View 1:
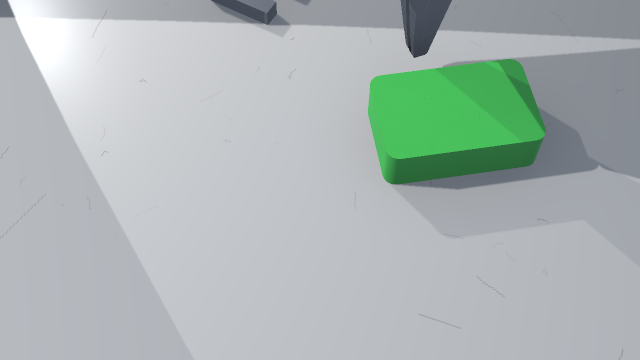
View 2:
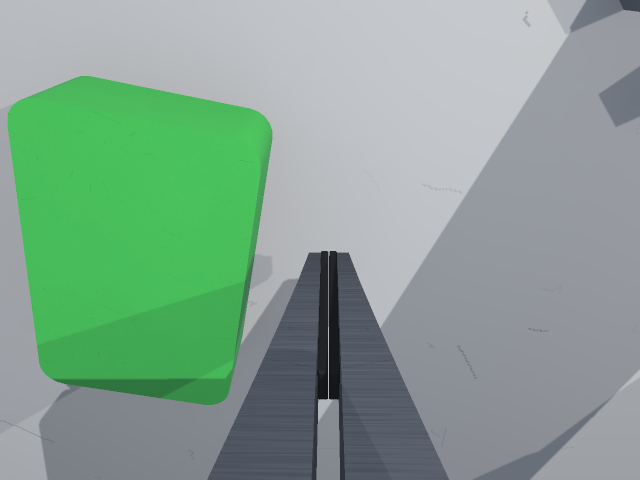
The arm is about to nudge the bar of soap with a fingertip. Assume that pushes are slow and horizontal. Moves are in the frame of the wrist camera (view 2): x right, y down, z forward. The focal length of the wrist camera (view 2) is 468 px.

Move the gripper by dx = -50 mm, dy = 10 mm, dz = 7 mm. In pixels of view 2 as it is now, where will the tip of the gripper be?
(149, 296)

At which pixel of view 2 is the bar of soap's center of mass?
(152, 254)

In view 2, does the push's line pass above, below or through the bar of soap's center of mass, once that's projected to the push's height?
Below it

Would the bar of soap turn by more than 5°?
Yes.

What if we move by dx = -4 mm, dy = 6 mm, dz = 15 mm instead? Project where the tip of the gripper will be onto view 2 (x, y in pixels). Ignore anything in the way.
(315, 279)

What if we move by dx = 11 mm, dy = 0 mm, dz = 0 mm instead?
(371, 262)
